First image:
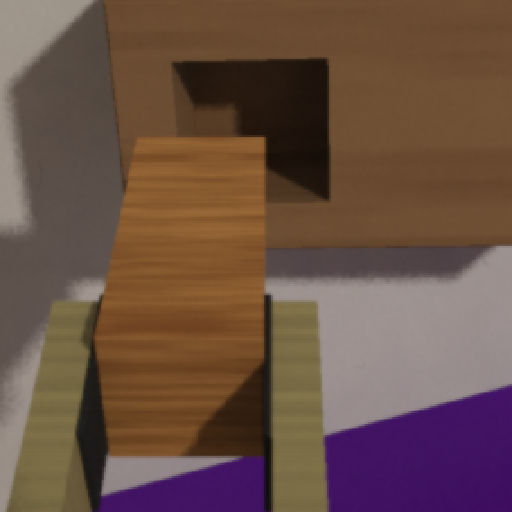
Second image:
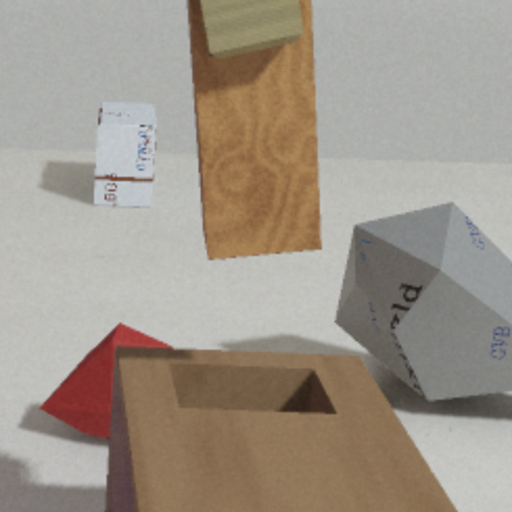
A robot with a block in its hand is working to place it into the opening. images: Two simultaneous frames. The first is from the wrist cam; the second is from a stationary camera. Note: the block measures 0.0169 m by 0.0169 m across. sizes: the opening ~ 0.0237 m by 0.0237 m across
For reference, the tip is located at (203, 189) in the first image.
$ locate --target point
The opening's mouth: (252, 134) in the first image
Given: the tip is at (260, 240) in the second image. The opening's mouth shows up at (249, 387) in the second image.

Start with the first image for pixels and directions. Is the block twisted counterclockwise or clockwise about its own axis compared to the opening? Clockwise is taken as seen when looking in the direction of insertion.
Clockwise
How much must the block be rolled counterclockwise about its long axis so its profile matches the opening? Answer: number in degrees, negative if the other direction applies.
+2.3
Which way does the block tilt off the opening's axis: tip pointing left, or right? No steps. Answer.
Left
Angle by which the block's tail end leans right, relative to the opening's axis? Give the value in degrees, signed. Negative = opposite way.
+4.5
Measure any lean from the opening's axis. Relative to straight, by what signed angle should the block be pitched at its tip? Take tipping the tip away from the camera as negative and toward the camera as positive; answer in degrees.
-7.7°
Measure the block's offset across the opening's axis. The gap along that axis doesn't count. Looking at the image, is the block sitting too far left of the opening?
Yes
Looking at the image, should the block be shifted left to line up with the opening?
No
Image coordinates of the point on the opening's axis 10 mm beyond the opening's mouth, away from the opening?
(248, 158)
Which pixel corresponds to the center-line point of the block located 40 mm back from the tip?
(183, 394)
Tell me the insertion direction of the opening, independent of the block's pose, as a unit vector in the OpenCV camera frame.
[0.05, -0.44, 0.90]
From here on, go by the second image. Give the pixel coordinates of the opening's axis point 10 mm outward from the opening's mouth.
(255, 325)
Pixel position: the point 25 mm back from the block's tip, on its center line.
(251, 76)
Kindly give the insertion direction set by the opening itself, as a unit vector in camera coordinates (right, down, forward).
[-0.04, 0.93, 0.36]
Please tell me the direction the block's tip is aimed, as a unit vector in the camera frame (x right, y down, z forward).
[0.11, 0.91, 0.40]
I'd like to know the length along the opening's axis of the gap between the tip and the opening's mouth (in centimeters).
2.21 cm
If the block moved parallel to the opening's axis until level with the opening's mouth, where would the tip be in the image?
(247, 377)
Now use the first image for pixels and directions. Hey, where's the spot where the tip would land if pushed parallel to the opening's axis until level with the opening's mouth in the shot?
(218, 132)
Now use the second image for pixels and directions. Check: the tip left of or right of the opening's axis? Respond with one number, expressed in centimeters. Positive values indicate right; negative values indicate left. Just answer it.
-0.04
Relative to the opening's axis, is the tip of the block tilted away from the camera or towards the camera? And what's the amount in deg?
Away, 3.6 degrees
